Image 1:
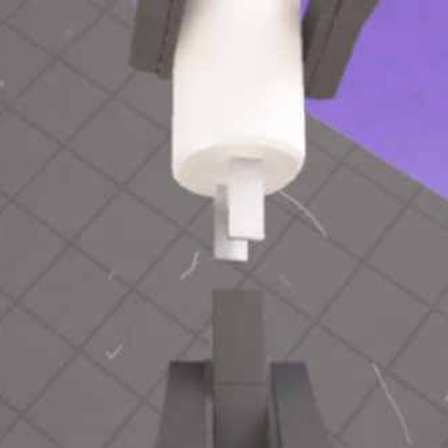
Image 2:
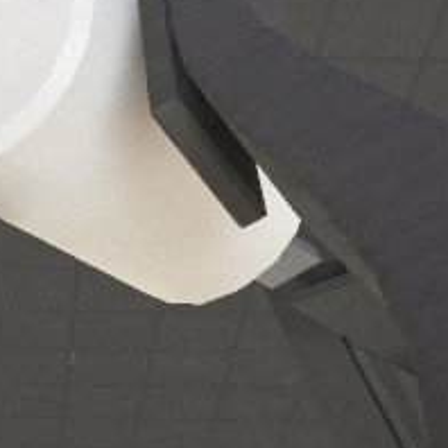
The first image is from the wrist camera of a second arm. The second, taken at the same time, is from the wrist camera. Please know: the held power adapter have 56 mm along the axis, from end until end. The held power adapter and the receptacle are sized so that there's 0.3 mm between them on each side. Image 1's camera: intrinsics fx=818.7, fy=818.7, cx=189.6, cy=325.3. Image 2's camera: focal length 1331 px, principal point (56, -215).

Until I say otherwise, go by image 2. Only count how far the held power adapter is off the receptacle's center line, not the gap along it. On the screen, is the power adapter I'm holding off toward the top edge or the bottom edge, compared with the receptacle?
bottom

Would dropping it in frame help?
No

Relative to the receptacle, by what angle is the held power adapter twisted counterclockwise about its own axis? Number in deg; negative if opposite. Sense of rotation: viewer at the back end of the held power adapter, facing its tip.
10

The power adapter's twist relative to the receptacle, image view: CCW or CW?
CCW

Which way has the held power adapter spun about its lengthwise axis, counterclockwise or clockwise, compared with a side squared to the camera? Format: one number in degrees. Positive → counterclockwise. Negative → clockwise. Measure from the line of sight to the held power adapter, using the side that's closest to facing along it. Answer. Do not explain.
-32

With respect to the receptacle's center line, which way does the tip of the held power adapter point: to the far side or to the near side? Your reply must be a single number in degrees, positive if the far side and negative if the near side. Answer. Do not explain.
0

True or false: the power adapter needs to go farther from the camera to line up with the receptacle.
True

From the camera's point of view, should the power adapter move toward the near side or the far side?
Toward the far side.
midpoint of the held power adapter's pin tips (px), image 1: (237, 251)
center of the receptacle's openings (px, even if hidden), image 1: (236, 302)
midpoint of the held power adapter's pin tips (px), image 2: (274, 217)
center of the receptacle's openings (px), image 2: (306, 220)
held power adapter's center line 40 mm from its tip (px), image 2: (68, 82)
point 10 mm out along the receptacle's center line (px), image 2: (265, 192)
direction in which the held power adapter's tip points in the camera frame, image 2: [0.58, 0.52, 0.63]
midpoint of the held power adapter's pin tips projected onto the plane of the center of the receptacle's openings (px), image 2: (311, 242)
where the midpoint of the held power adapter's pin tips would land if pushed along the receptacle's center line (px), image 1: (237, 298)
